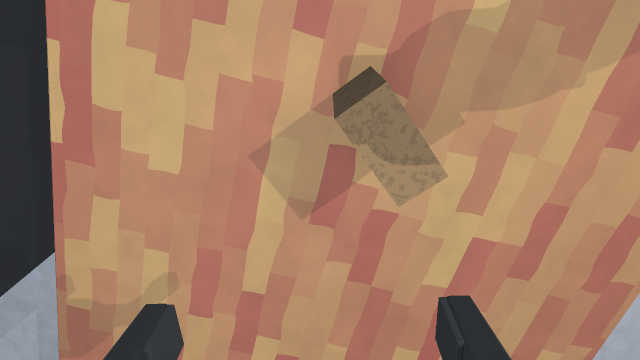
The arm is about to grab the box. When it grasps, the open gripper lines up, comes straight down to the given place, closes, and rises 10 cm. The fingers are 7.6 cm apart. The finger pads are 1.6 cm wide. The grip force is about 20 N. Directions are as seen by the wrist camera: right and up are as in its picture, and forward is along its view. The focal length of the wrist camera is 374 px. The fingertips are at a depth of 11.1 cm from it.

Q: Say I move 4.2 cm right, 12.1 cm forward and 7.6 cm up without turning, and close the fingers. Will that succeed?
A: Yes
